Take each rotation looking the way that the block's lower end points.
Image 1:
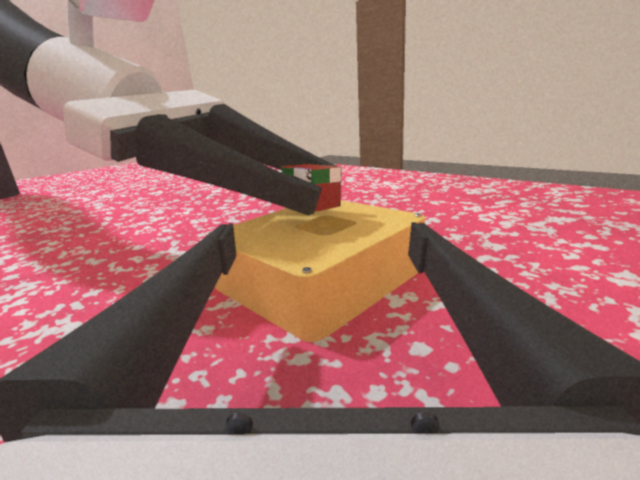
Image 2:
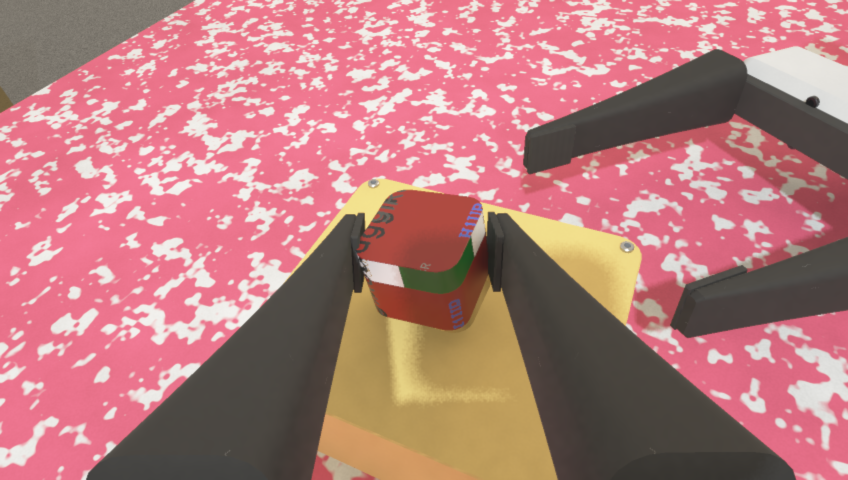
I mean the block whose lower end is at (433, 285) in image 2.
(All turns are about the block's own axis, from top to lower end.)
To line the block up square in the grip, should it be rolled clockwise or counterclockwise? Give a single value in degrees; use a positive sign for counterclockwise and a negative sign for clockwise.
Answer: 23
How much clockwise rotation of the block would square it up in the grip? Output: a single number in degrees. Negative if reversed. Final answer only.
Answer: -23
